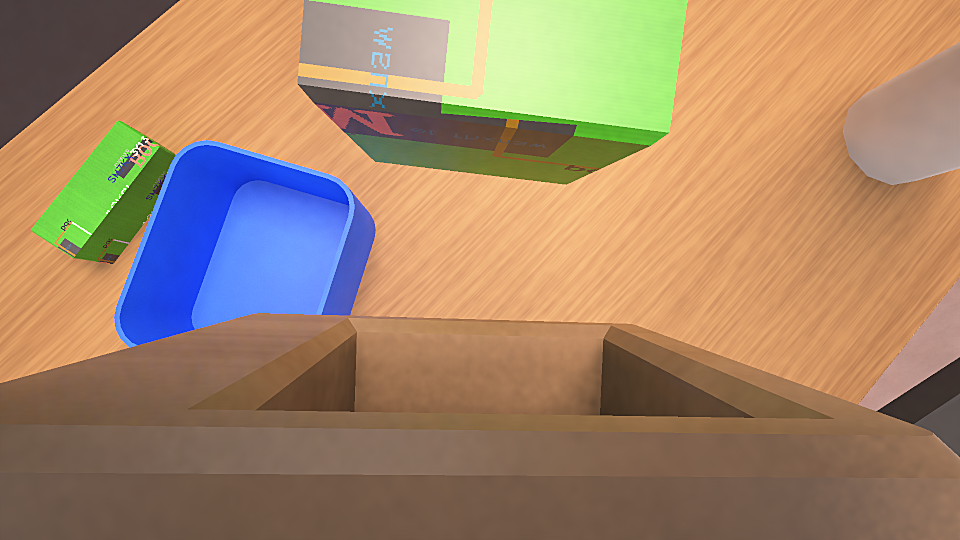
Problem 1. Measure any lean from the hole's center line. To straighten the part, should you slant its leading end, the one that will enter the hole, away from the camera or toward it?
toward
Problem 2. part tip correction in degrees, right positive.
4
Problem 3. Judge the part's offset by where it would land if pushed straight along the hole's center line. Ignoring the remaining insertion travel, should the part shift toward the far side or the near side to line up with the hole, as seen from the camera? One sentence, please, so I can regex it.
It should shift toward the near side.
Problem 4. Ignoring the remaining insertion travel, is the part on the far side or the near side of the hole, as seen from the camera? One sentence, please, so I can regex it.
It is on the far side.
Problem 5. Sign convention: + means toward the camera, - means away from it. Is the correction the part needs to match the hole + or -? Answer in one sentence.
The correction is +.
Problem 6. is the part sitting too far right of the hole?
no
